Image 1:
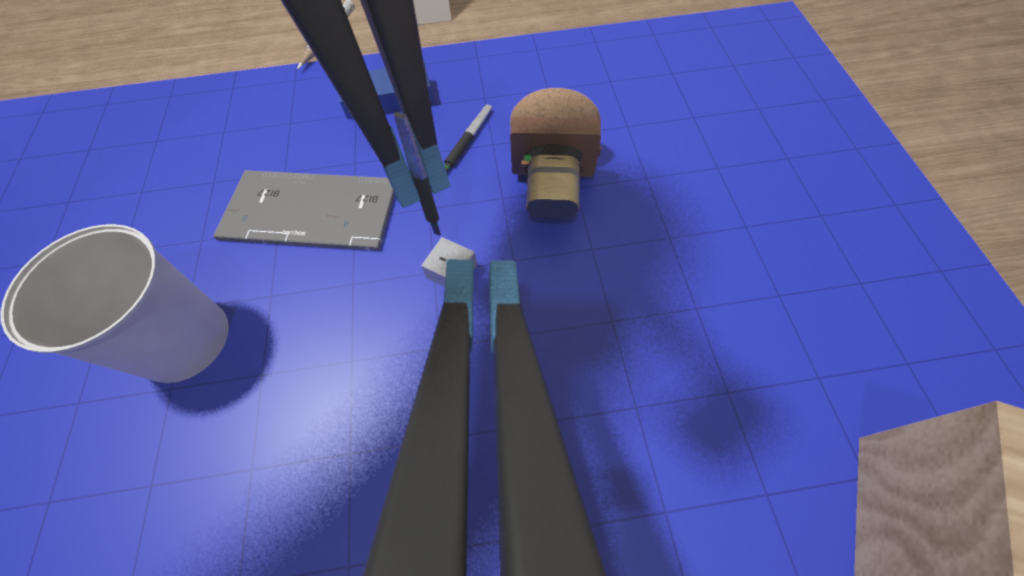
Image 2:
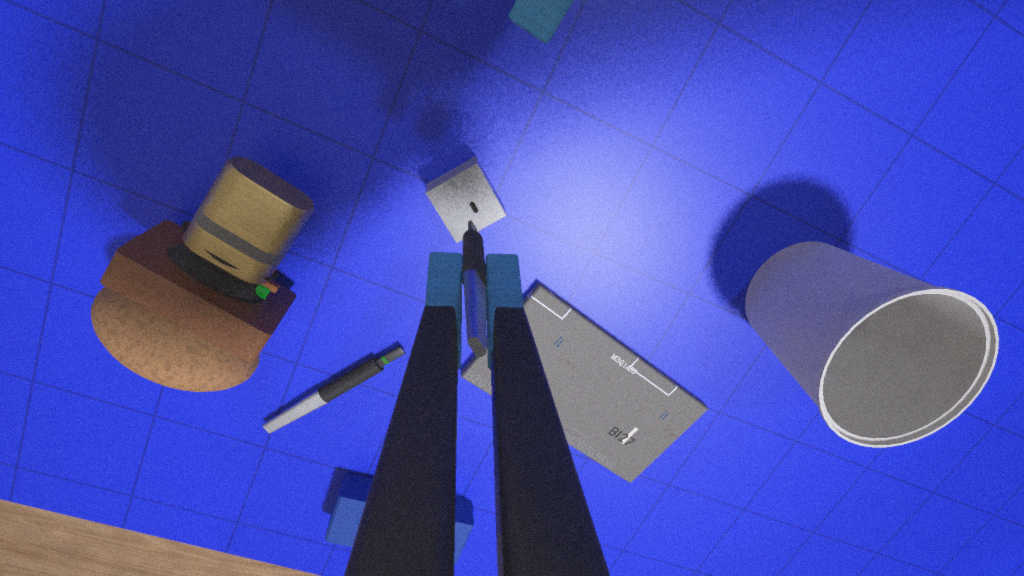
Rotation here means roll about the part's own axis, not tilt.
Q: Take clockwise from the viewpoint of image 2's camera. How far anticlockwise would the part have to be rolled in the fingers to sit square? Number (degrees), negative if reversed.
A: -31
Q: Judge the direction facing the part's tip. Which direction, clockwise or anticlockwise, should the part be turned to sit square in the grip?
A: anticlockwise
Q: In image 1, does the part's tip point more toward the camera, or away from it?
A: away
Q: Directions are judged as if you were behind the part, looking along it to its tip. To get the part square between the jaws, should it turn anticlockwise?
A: no
